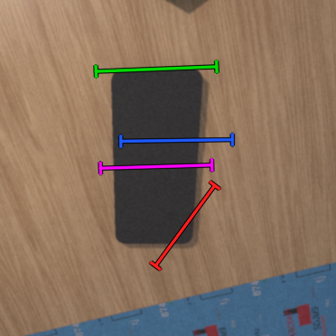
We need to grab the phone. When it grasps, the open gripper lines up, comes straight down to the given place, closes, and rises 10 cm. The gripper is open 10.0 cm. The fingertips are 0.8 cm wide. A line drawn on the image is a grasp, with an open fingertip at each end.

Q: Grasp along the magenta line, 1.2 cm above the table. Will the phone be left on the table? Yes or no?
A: Yes
